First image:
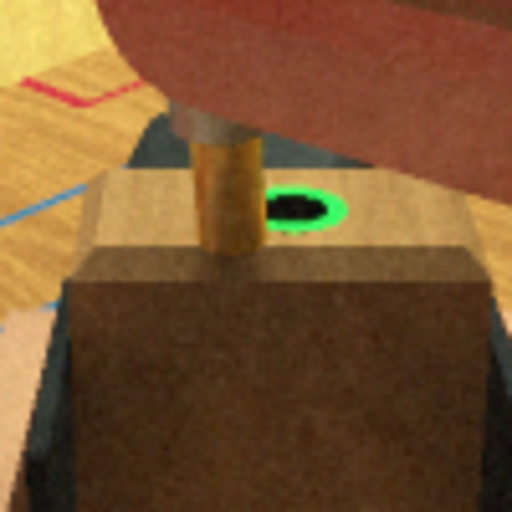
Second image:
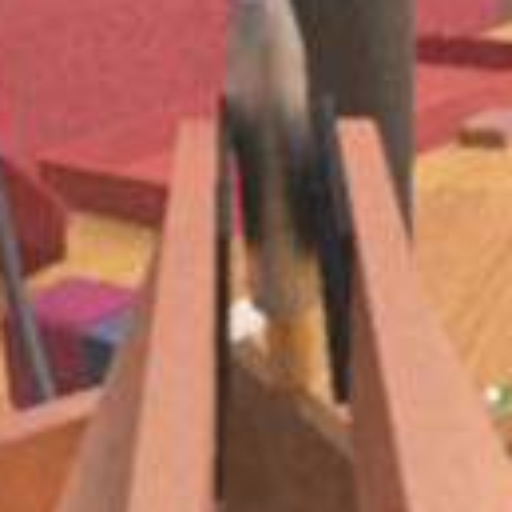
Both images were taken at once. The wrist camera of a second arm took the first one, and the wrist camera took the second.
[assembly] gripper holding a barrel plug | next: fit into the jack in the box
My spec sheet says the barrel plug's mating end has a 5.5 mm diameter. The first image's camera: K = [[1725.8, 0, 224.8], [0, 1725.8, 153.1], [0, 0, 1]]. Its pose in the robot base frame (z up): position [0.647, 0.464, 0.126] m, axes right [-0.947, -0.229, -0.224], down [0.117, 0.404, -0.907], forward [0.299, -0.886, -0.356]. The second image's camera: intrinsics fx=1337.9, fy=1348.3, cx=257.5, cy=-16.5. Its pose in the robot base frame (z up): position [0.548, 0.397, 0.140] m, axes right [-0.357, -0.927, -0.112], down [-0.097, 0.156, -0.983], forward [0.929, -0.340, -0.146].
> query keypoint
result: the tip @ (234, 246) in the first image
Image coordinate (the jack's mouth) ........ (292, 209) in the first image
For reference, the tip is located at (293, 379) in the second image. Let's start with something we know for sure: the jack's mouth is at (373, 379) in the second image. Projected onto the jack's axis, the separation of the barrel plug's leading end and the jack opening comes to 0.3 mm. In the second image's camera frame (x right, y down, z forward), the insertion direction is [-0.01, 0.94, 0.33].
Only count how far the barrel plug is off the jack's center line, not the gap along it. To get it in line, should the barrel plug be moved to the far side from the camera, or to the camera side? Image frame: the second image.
To the far side from the camera, 1.3 mm.
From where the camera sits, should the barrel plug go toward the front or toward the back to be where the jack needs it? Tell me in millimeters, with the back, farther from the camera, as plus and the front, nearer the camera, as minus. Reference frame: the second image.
+1.3 mm
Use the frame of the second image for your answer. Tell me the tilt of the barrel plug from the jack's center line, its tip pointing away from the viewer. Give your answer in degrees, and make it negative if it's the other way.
0
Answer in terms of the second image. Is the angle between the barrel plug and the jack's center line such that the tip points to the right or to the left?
Right
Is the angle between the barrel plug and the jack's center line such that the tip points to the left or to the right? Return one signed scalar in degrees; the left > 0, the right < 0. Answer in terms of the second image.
-6
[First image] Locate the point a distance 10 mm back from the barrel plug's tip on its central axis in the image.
(225, 131)
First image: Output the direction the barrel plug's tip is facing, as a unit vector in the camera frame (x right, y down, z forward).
[0.07, 0.90, 0.44]
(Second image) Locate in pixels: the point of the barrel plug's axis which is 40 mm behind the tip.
(263, 60)
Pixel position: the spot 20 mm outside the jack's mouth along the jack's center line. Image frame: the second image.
(379, 227)
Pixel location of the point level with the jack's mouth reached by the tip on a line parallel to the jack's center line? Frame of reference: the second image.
(293, 382)
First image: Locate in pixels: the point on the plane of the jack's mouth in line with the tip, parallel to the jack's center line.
(234, 250)
